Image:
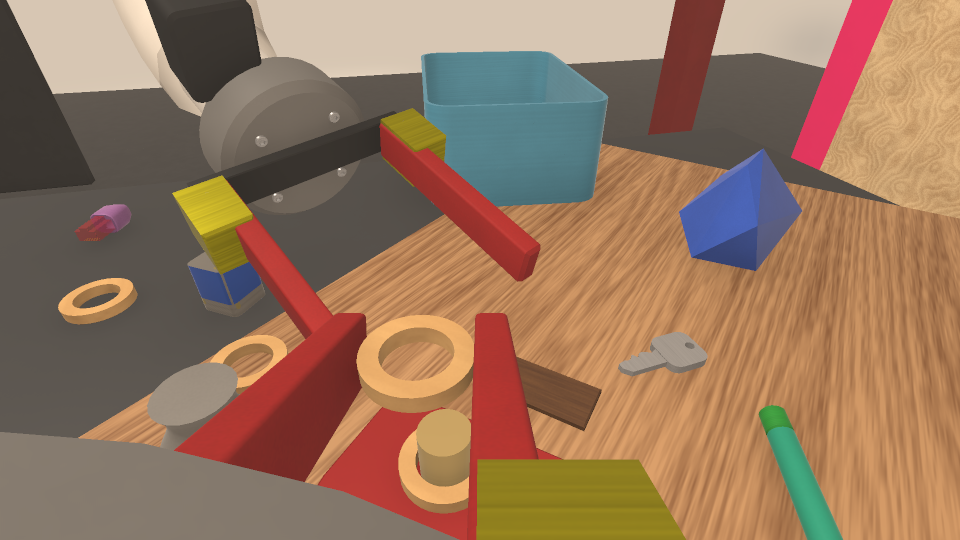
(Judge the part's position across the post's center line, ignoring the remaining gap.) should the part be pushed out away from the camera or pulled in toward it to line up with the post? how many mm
pushed out away from the camera, 1.0 mm

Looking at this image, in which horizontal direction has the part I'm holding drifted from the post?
To the left.

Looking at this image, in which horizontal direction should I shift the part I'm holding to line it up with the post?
To the right.

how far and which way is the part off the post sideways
5.8 mm left
